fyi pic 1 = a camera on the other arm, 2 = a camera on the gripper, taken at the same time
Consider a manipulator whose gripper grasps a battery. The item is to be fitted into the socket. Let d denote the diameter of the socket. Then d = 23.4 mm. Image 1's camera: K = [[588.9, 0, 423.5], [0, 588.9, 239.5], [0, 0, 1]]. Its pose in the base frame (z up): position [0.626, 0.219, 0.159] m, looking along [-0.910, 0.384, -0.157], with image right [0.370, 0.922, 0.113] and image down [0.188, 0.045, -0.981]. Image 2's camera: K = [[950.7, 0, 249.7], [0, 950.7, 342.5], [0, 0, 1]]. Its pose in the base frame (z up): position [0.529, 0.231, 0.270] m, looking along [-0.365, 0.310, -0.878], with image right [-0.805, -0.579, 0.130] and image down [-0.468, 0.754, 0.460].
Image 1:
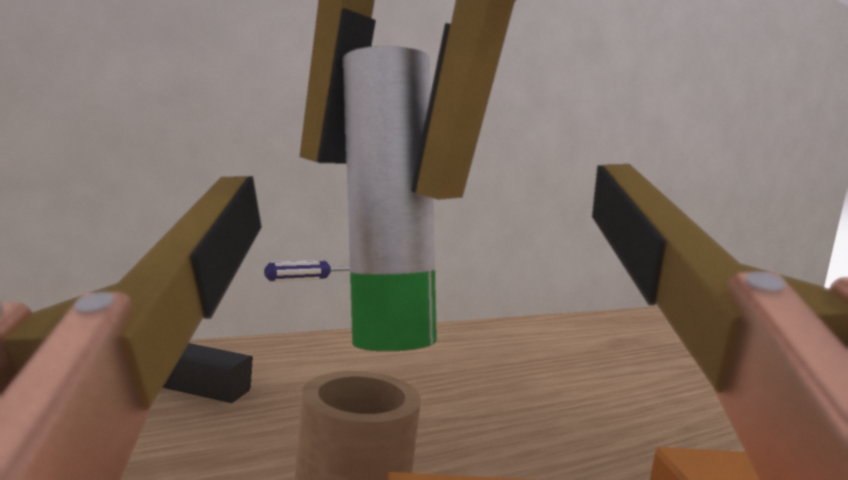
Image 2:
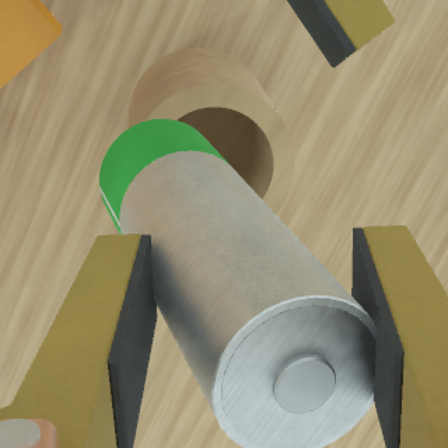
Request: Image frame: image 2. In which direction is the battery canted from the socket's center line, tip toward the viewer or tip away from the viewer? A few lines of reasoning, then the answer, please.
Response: If it were straight, the battery would be seen about 18° from end-on
It's seen about 23° from end-on
Its back end leans 23 - 18 = 5° away from the viewer, so its tip points toward the viewer
Answer: toward

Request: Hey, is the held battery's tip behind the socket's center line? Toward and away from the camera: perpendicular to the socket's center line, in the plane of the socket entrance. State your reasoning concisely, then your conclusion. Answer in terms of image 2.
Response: Image 2: tip at (158, 178), socket at (214, 167)
Image 1: tip at (394, 343), socket at (362, 394)
Let g be the gap along the axis, d the offset away from image 2's camera, and s the offset to the right in image 2
s ≈ -10.3 mm
In image 2 it looks -1.2 mm out along the axis: 0.31 g + 0.95 d + 0.08 s = -1.2
In image 1 it looks 12.8 mm out along the axis: 0.91 g + 0.37 d + 0.17 s = 12.8
Solving: g = 18.6 mm, d = -6.5 mm
Answer: no
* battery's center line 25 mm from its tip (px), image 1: (391, 242)
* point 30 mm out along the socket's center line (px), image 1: (373, 285)
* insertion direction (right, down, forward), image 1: [-0.11, 0.98, 0.16]
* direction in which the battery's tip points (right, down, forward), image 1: [0.03, 1.00, 0.03]
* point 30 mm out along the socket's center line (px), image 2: (231, 221)
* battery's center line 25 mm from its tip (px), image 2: (196, 231)
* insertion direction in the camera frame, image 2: [-0.13, -0.46, 0.88]
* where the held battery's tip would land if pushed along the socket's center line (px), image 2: (154, 148)
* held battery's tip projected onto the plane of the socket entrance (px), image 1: (387, 412)
